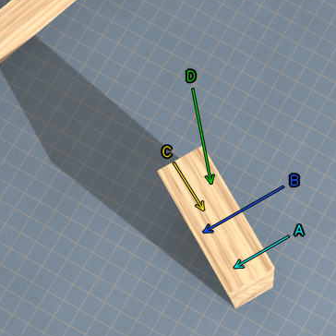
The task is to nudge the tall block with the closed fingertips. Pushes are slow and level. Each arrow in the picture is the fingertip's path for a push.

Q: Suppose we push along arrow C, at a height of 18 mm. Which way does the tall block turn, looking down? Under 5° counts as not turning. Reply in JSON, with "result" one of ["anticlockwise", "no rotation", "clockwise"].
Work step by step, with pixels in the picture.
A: The push goes from (173, 163) to (203, 209).
In the picture, it goes mostly down.
The center of mass is at (220, 235). Projected to the push's height, it's at (223, 243).
The push's line passes through the center of mass.
Pushing down, through the center of mass, slides it with almost no turn.
Answer: {"result": "no rotation"}
